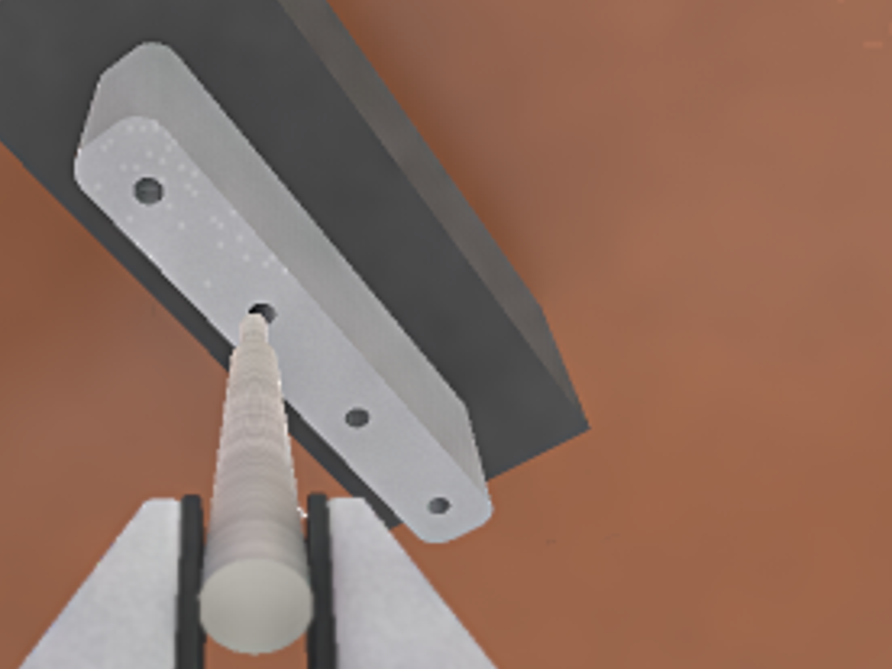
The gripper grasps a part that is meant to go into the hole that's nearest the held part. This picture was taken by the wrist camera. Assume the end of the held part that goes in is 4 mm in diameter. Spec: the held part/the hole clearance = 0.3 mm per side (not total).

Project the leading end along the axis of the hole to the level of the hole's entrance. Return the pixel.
(253, 301)
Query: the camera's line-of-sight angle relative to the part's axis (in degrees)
20.9 degrees
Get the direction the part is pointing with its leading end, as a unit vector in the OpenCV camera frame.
[-0.03, -0.40, 0.92]
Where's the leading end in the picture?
(253, 324)
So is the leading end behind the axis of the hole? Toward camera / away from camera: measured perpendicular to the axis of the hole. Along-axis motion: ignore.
no
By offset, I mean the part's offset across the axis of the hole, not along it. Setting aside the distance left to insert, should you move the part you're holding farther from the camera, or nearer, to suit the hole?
Farther
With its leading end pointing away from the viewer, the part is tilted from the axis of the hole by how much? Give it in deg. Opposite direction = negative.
14.6
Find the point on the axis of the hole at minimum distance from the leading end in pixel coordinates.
(262, 337)
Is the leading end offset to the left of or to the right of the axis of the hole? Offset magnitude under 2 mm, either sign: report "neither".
neither
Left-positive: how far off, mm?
1 mm
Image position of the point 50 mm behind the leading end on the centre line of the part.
(254, 484)
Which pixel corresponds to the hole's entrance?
(262, 314)
